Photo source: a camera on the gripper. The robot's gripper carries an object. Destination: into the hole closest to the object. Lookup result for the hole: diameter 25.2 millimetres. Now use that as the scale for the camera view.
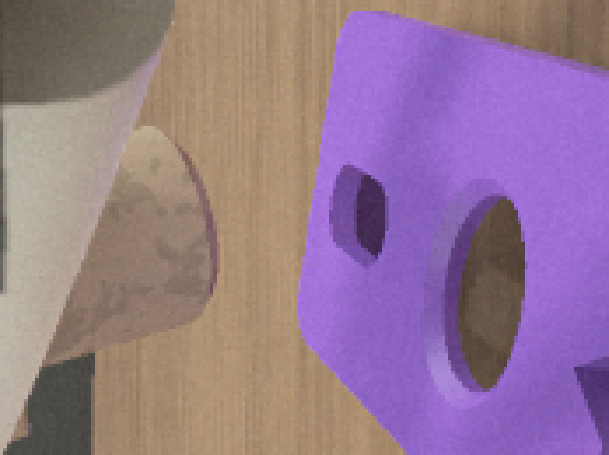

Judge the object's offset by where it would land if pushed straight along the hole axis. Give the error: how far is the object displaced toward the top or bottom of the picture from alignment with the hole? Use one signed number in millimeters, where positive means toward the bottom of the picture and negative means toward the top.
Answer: -7.9 mm
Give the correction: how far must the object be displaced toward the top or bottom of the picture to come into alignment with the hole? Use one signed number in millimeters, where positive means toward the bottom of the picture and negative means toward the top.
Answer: +7.9 mm
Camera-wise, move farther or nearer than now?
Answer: Nearer
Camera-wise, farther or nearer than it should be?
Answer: Farther
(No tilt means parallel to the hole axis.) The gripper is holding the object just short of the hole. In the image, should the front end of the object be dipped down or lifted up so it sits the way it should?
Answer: down
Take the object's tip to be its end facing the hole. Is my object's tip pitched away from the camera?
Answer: Yes.
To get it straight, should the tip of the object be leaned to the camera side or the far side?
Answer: Lean it 10° to the camera side.
